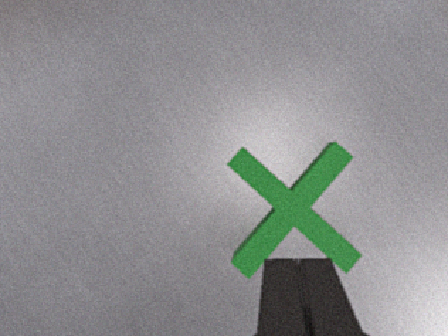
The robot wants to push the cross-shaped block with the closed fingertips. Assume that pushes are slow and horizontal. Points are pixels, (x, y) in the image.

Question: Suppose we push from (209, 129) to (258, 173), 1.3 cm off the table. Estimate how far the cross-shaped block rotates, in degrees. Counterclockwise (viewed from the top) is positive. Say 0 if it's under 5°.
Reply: 0
